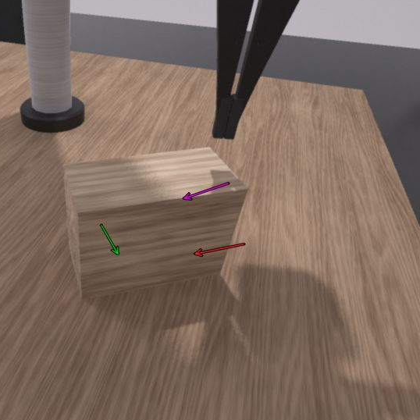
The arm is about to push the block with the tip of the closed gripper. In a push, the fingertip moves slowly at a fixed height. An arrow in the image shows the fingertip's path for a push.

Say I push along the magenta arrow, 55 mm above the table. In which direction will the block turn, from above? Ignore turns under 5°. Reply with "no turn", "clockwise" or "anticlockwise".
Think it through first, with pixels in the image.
The push goes from (228, 183) to (184, 198).
In the image, it goes mostly left.
The center of mass is at (146, 222). Projected to the push's height, it's at (148, 210).
The push's line passes through the center of mass.
Pushing left, through the center of mass, slides it with almost no turn.
Answer: no turn
